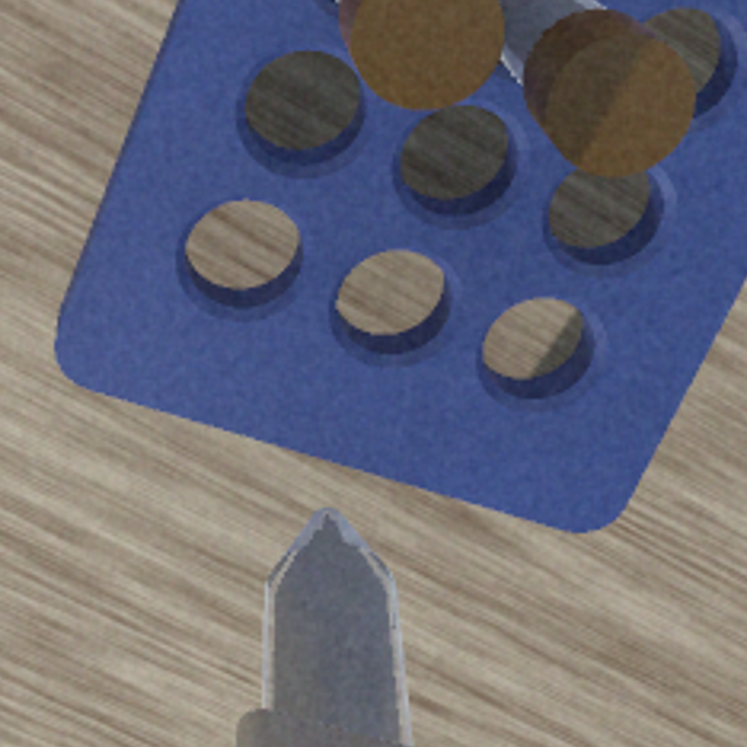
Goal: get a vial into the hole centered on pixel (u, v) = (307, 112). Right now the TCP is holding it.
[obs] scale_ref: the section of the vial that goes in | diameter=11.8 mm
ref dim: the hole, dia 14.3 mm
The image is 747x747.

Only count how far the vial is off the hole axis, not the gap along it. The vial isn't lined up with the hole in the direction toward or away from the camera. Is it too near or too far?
Too far
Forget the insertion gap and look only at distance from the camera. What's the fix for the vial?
Move it toward the camera.
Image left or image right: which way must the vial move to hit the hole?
Image right
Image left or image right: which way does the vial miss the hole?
Image left
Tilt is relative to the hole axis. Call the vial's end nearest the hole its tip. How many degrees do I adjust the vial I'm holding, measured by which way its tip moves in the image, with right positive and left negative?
-6.0°
